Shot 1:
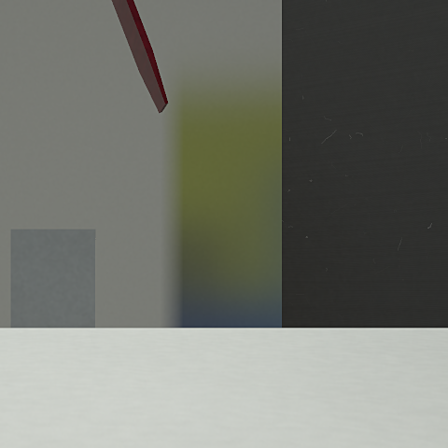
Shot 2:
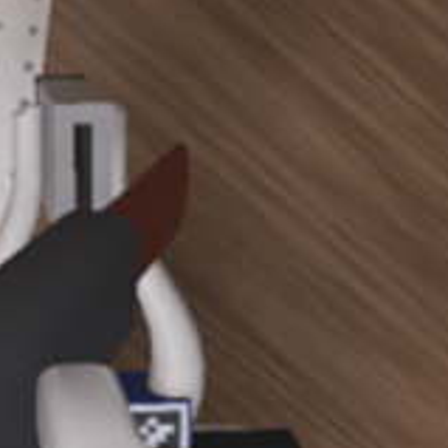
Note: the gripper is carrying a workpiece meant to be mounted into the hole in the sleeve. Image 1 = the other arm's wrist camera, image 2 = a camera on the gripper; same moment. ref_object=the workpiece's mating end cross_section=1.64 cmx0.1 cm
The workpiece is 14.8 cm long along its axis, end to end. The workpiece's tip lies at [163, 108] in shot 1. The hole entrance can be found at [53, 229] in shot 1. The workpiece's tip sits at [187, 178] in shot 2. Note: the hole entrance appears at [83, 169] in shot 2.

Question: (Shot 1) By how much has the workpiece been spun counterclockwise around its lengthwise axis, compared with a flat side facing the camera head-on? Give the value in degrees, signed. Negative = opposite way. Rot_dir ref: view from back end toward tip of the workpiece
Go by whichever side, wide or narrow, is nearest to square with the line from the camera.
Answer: 8
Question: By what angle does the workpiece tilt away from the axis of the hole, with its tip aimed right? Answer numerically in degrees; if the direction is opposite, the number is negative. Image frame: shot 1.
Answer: 21
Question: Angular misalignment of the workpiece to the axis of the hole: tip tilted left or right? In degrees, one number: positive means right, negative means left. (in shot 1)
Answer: 21
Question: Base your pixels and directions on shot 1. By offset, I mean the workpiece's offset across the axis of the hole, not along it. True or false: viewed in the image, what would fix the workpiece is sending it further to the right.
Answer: False
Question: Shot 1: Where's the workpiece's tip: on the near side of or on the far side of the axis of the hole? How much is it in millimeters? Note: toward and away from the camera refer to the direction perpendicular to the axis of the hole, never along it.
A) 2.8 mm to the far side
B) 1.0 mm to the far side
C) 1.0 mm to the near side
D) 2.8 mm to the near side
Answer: A
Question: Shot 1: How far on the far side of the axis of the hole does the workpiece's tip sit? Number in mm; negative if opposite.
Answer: 2.8
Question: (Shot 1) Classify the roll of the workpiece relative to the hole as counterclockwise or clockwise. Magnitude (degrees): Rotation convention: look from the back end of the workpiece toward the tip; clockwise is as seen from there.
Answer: Clockwise, 1°
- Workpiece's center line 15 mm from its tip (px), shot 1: [130, 21]
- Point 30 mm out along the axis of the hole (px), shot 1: [53, 41]
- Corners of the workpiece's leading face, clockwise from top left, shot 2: [186, 150], [189, 151], [187, 204], [184, 204]
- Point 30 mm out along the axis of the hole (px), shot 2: [102, 200]
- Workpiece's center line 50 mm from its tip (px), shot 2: [132, 236]
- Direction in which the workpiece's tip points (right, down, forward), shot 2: [0.36, -0.16, 0.92]
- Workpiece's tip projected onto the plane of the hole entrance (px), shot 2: [167, 159]
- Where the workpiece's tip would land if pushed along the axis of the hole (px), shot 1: [163, 229]
